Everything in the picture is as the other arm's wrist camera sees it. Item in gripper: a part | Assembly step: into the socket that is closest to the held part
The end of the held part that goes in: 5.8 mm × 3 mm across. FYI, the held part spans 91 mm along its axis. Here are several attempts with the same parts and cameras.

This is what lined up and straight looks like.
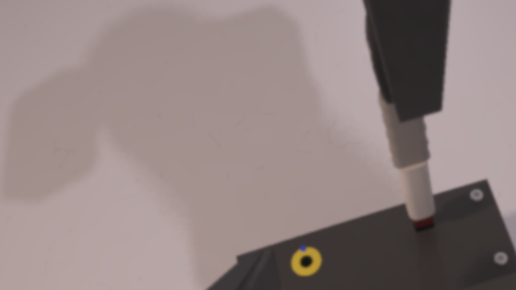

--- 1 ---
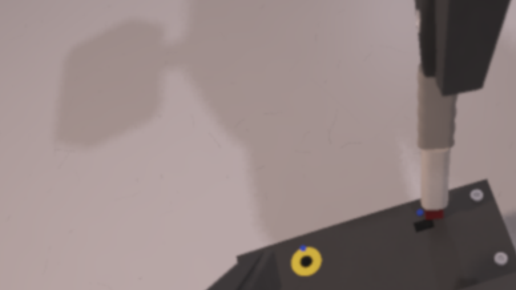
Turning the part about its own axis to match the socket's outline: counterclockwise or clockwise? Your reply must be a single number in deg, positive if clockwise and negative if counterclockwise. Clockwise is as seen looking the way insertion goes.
-11.2

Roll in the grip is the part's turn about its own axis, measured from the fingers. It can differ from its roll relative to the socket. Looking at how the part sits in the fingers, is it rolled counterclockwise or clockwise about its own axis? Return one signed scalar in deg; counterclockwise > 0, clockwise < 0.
-11.2

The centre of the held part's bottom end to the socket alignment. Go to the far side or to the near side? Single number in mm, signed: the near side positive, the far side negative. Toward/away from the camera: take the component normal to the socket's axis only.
3

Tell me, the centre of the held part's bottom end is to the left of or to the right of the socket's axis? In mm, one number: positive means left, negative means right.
-4

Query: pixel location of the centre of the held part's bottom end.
[433, 215]

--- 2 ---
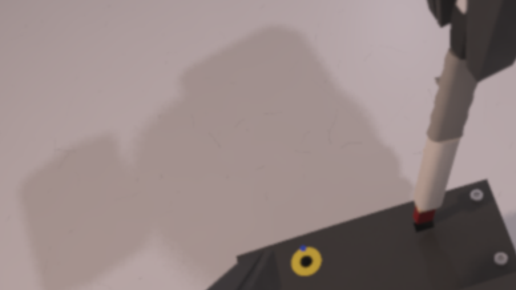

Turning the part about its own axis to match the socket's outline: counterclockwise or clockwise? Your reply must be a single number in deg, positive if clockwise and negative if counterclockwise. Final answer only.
7.5

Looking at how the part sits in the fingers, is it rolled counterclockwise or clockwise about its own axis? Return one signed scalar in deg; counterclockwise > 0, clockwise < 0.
-10.0

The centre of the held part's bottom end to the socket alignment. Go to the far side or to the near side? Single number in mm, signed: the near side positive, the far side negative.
0

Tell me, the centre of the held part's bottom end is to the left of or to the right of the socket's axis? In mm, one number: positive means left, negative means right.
0

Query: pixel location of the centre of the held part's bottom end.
[422, 218]
